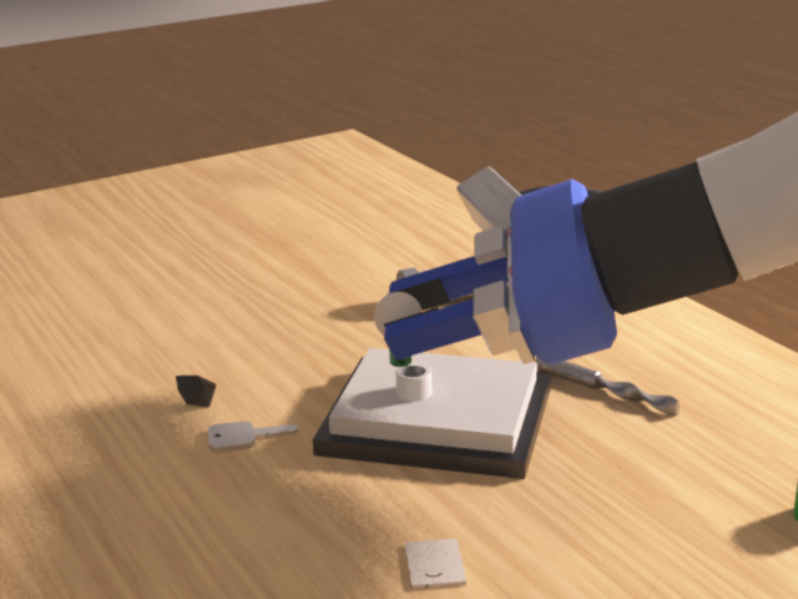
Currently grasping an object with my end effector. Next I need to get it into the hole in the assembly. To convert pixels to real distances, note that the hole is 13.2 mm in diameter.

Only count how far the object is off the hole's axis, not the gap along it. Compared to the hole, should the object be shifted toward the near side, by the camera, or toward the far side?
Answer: Toward the far side, 4 mm.

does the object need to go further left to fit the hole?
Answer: no
